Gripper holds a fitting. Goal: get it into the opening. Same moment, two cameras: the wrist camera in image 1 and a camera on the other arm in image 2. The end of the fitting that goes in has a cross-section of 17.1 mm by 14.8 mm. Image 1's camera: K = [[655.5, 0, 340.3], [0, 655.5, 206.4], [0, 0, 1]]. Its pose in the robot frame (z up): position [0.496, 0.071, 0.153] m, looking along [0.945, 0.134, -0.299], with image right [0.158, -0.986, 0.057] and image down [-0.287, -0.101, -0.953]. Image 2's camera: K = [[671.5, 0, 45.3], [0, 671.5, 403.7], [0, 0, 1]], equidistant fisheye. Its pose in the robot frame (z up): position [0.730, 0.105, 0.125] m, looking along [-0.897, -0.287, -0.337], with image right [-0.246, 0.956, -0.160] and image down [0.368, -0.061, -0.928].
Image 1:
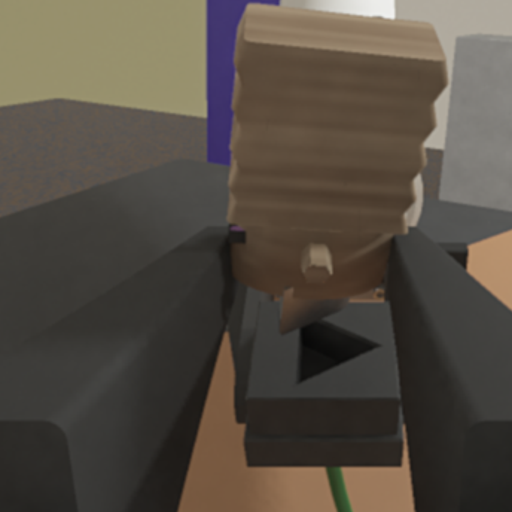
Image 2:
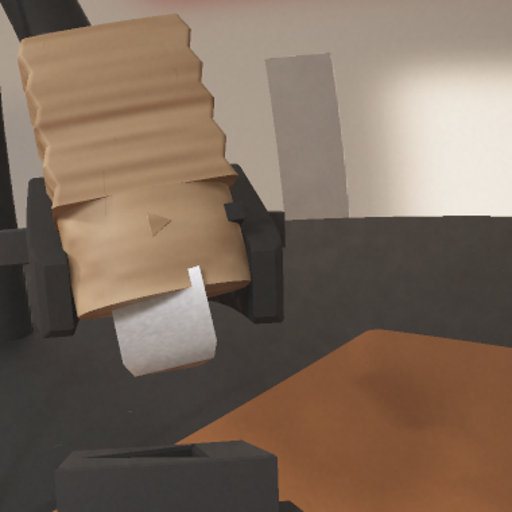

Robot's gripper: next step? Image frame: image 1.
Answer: Tilt the fitting's rear end 8° left and 3° to the far side, pivoting on its tip. Turn it 4° clockwise, as seen from its rear end. Move the fitting 4.7 mm right and 2.0 mm to the far side. Then slide it straight in.
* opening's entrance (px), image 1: [324, 345]
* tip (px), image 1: [301, 309]
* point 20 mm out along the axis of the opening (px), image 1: [322, 282]
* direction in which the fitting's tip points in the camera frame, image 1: [-0.14, 0.76, 0.63]
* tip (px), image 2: [182, 366]
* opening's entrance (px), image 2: [161, 452]
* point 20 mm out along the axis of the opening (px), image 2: [153, 333]
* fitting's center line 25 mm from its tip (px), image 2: [150, 227]
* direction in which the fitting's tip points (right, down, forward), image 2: [0.20, 0.98, -0.05]
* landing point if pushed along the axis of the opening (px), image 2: [187, 449]
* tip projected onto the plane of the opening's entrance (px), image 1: [303, 353]

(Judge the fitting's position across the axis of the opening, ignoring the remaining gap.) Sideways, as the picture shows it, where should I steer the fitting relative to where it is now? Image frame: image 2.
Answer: Further left
